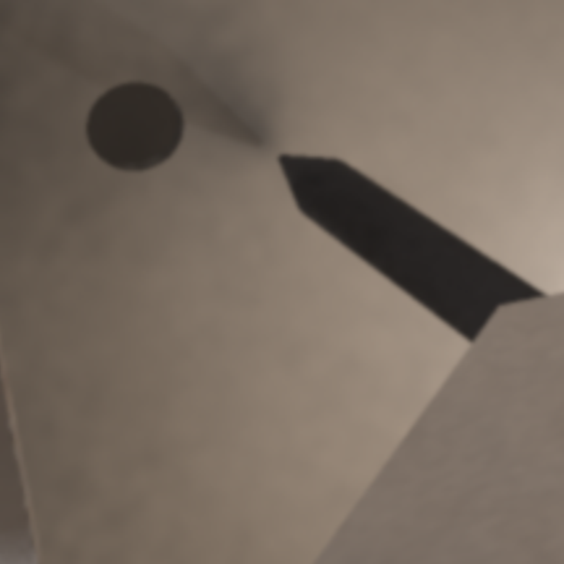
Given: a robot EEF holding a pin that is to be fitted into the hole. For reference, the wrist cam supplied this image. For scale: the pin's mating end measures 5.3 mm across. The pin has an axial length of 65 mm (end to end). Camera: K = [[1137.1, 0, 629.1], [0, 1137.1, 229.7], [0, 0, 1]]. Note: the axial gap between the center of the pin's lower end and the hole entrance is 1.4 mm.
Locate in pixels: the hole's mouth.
[136, 127]
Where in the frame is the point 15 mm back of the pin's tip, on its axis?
[369, 220]
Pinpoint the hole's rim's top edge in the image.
[127, 83]
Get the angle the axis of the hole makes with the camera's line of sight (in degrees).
20.6°
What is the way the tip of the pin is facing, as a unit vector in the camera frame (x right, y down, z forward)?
[-0.64, -0.35, 0.68]
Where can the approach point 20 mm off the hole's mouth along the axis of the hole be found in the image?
[213, 209]
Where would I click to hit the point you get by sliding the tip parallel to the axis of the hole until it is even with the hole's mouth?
[276, 153]
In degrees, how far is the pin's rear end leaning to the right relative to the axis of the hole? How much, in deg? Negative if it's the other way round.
4.8
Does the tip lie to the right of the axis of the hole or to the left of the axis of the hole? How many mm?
Right, 10.7 mm
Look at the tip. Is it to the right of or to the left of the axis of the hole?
Right
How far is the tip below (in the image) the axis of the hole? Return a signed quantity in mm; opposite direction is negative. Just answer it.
4.6
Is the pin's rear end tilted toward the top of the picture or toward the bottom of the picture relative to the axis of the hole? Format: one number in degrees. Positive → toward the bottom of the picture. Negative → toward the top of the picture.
2.2
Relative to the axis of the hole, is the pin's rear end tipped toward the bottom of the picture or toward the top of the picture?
Down
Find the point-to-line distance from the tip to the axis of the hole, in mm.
11.6 mm
